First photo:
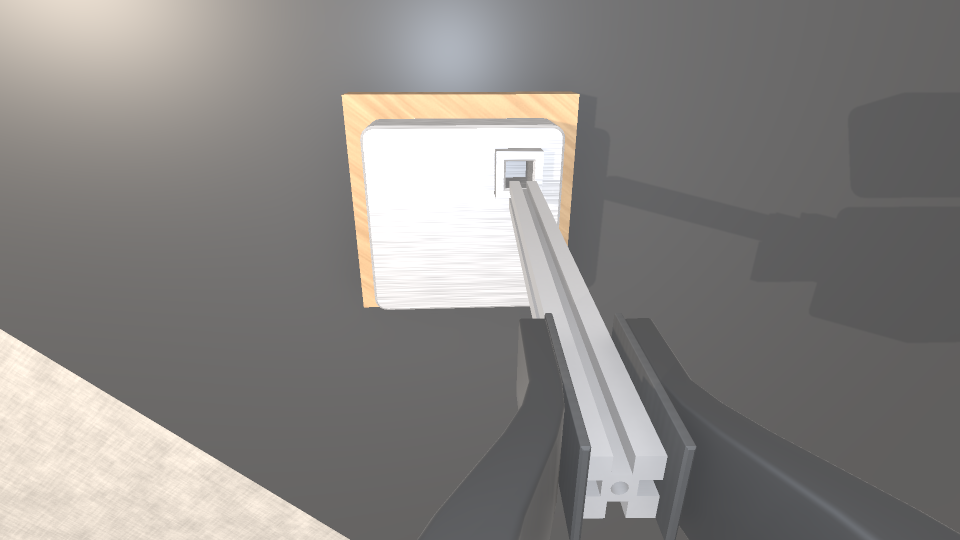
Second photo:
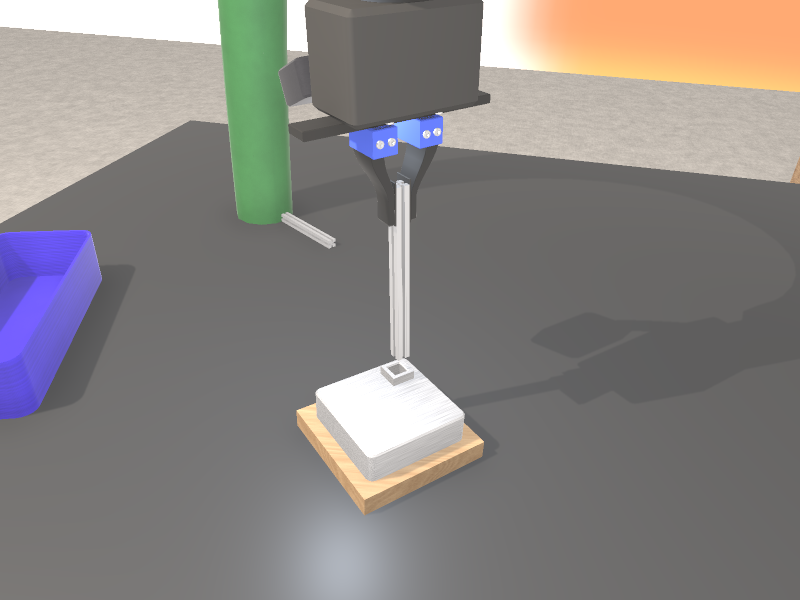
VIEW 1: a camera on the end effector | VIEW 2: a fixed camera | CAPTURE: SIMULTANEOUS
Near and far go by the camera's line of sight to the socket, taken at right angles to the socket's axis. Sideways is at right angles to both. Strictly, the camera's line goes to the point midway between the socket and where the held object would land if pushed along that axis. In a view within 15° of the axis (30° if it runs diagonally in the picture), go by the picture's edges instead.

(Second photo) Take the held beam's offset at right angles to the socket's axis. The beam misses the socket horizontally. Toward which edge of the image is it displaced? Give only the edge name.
right

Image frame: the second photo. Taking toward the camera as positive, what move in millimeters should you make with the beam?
-3.5 mm

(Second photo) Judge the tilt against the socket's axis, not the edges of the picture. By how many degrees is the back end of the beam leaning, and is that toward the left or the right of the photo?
2.4°, toward the left.

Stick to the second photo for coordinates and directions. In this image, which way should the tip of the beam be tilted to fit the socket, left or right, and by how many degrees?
Left, 2.4 degrees
